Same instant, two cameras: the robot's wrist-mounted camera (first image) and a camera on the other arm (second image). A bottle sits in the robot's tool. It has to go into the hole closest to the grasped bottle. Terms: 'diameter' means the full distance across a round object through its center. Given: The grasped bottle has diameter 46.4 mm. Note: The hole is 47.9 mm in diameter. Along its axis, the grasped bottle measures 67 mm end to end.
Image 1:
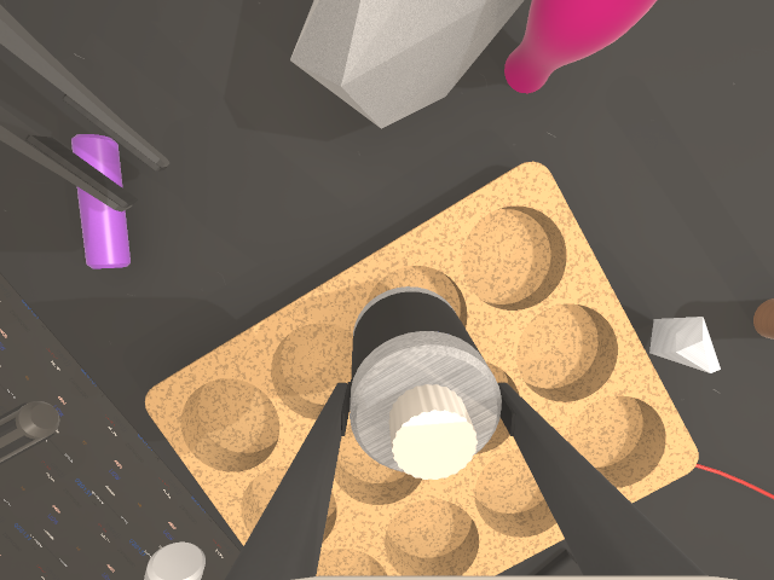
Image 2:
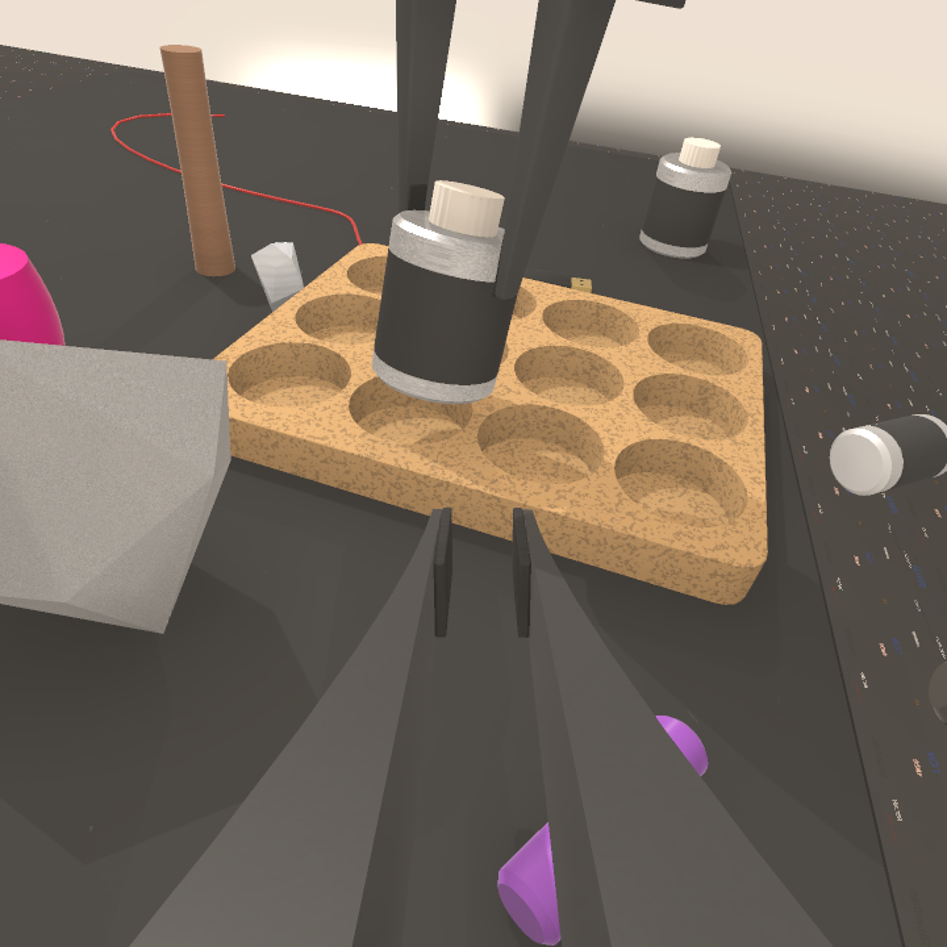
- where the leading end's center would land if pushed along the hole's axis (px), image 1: (405,328)
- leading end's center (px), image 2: (432,378)
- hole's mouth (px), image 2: (411,405)
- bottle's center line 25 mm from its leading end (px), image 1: (414,365)
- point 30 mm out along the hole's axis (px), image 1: (421,332)
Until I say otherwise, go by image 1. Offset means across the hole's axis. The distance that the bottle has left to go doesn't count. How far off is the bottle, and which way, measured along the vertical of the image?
6 mm toward the bottom
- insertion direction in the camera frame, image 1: [0.00, -0.13, 0.99]
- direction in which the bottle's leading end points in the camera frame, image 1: [-0.06, -0.33, 0.94]
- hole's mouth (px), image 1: (416,316)
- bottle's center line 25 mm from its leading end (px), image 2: (445,314)
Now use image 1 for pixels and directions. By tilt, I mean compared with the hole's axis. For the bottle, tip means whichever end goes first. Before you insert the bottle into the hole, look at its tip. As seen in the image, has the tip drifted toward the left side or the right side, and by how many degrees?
The left side, 3.7 degrees
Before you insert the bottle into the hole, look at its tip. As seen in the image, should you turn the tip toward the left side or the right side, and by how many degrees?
The right side, 3.7 degrees
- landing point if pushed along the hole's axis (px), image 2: (430,407)
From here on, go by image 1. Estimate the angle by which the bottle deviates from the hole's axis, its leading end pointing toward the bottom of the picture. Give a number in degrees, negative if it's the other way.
-11.9
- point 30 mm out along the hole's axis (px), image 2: (414,337)
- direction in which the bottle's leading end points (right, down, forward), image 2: [-0.21, 0.85, 0.49]
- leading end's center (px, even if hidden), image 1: (406,335)
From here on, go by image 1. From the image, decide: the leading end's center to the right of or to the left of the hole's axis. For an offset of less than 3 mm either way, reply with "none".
left
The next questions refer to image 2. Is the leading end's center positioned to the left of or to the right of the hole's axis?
right
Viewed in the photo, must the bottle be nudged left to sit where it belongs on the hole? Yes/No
Yes
